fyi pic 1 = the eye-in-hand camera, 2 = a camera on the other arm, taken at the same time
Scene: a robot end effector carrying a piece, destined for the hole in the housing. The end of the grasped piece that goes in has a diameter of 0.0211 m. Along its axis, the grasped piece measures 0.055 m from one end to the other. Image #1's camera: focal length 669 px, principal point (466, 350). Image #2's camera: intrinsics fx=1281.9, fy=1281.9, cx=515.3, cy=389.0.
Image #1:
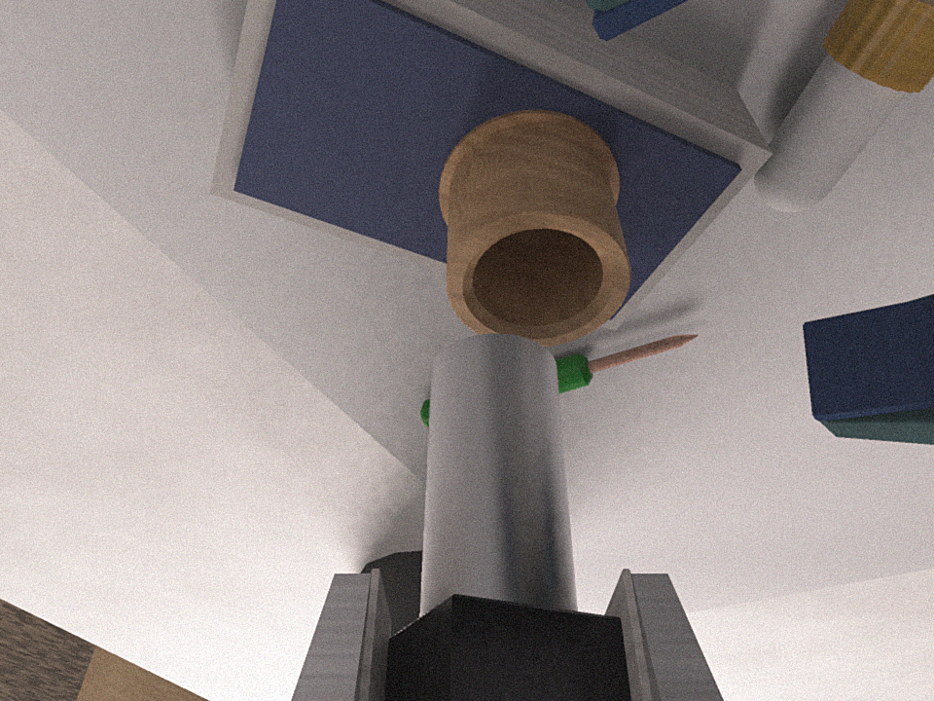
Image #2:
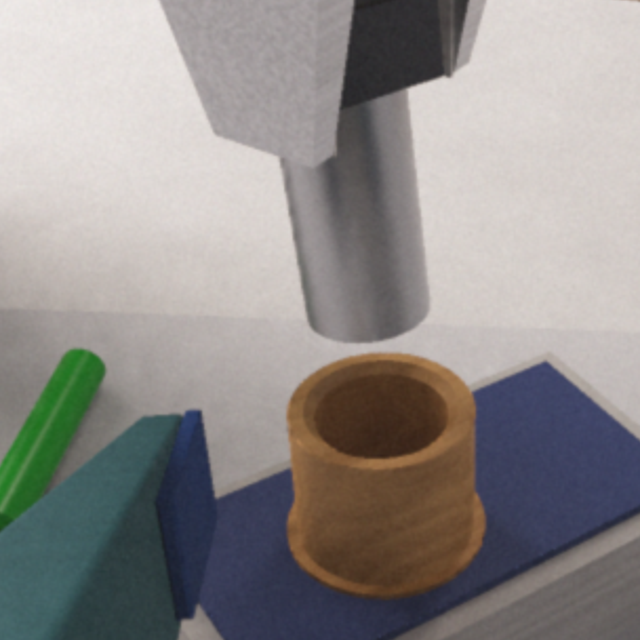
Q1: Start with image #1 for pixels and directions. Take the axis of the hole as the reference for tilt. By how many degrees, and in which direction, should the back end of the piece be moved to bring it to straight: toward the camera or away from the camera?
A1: 6°, toward the camera

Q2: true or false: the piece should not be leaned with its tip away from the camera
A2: false

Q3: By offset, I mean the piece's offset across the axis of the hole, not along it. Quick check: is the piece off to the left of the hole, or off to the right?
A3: It's off to the left.

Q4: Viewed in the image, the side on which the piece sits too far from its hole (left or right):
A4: Left

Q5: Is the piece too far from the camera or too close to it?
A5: Too far from the camera, by 6.6 mm.

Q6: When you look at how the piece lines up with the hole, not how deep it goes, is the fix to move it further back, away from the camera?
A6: No

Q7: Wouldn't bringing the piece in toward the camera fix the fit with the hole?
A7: Yes
